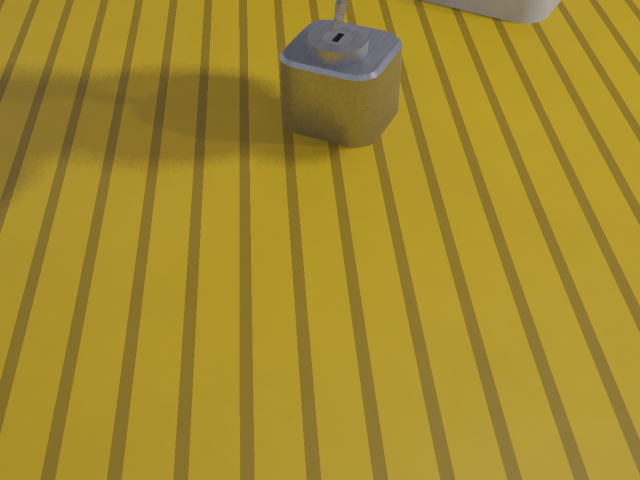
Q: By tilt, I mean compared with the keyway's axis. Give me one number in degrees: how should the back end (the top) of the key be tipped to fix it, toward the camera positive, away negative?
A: +17°

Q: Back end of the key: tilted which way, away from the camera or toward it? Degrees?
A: Away from the camera, 17°

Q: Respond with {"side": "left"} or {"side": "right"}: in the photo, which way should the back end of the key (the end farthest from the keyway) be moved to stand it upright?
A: {"side": "left"}

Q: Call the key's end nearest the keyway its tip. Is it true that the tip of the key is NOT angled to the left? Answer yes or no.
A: no

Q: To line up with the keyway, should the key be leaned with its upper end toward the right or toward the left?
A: Its upper end should be leaned toward the left.

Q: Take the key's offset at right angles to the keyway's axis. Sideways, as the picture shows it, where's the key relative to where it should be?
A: Too far left

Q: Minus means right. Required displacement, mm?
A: -0.8 mm
